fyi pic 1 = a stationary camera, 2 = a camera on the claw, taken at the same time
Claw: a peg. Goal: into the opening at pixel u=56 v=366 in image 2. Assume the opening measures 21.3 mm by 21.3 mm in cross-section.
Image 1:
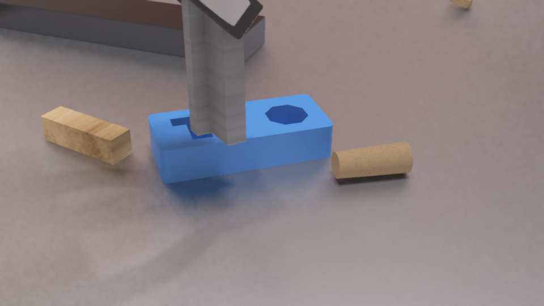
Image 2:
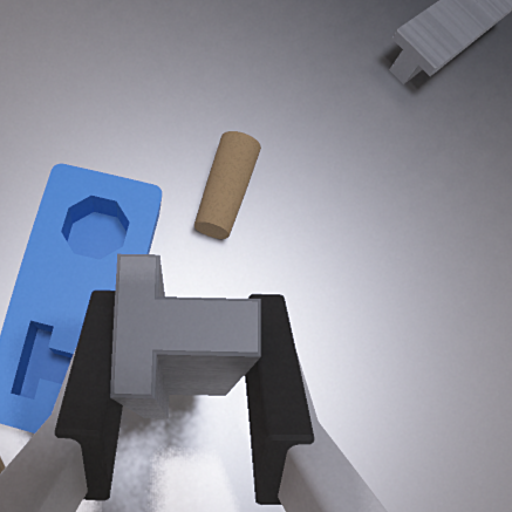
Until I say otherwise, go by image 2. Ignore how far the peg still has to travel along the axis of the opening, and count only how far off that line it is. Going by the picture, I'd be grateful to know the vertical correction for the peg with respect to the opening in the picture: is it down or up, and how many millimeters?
Up, 4 mm

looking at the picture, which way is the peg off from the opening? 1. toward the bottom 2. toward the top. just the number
1

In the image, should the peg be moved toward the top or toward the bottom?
Top

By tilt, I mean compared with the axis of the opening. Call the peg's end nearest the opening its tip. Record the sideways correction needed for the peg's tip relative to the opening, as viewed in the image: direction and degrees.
Left, 5.0°

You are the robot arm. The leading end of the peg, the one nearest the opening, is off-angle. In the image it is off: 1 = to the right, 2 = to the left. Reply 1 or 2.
1

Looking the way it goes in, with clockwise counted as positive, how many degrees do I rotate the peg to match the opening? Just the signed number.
+11.8

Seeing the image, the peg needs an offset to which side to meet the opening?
The left
